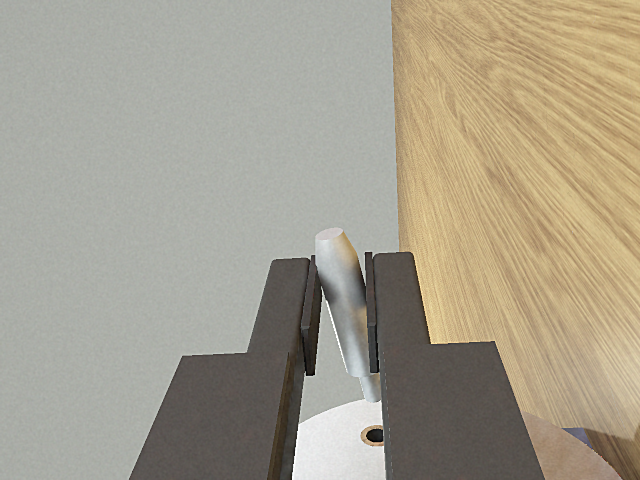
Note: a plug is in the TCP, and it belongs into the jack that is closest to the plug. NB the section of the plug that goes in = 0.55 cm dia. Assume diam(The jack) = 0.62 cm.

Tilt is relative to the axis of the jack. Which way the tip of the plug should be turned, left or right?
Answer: It should be turned to the left.
